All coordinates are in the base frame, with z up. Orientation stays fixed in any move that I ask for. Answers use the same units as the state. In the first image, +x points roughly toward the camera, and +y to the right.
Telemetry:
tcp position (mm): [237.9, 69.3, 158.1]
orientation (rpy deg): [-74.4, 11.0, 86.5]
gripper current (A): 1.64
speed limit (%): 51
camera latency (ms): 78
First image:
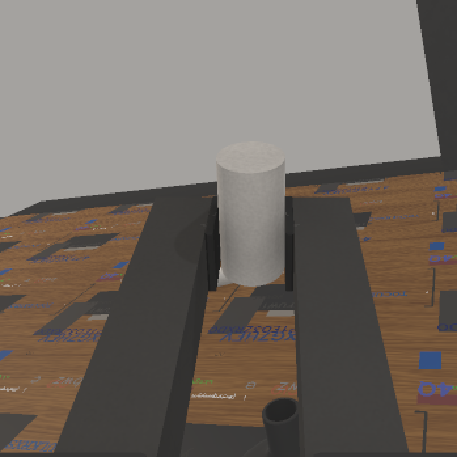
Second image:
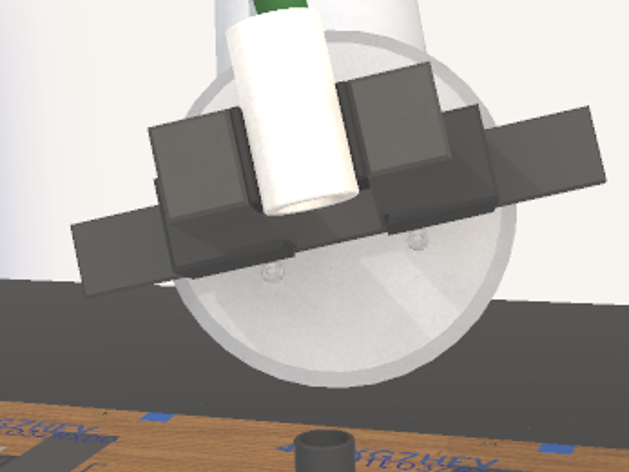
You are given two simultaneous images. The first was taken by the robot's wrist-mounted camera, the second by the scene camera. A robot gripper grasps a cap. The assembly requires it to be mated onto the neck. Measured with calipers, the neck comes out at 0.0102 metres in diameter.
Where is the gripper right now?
[237.9, 69.3, 158.1]

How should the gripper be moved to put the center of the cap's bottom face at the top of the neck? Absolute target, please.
[237.6, 68.7, 118.5]

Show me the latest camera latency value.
78 ms
